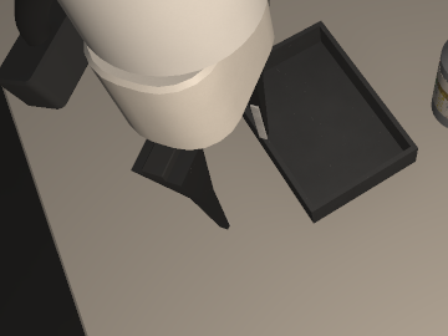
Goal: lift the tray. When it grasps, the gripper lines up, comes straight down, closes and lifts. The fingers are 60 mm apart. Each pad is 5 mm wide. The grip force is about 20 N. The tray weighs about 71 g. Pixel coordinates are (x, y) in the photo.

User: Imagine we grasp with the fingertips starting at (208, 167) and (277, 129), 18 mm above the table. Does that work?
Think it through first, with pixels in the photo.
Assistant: Way in: clear.
The fingers overlap it by 7 mm from their tips.
Width at the pads: 3 mm
Once gripped, the pads press on it head-on.
Weight: about 71 g
Center of mass: (317, 120), 46 mm horizontally from the middle of where it's gripped
The pads can hold that.
Answer: Yes.
